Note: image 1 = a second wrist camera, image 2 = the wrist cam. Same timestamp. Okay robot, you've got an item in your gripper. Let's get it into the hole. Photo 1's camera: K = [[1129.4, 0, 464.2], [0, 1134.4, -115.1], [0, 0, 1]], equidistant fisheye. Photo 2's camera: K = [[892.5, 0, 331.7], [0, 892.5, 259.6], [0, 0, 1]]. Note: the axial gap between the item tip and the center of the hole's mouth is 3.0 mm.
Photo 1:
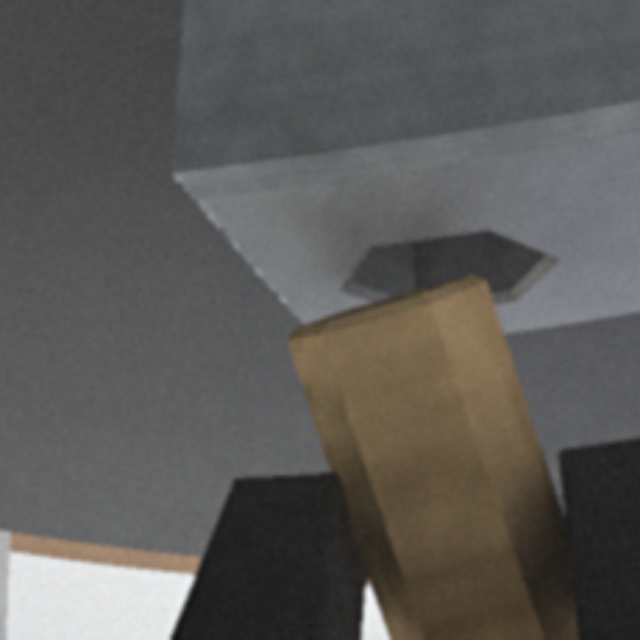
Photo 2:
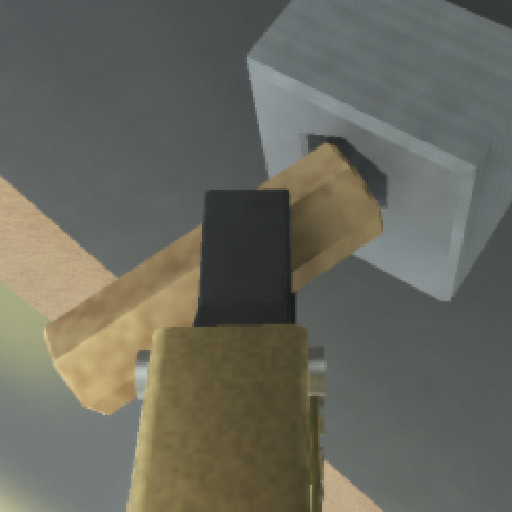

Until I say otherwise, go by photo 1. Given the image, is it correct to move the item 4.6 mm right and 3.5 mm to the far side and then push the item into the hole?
Not yet. Tilt the item's tail end 13 degrees left and 24 degrees to the near side, pivoting on its tip. Roll it 3 degrees counterclockwise, as seen from its tail end. Then make that move, and slide it straight in.
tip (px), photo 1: (383, 302)
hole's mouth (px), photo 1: (448, 276)
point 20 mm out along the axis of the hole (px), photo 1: (473, 551)
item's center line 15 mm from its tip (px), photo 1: (450, 506)
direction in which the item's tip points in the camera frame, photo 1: [-0.30, -0.91, 0.28]
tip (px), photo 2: (359, 185)
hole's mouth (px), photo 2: (344, 170)
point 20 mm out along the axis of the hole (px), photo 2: (263, 283)
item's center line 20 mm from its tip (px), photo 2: (231, 269)
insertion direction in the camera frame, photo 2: [0.53, -0.77, 0.37]
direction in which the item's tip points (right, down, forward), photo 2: [0.83, -0.55, 0.07]
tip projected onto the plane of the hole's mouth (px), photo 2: (370, 168)
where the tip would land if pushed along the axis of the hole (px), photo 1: (380, 262)
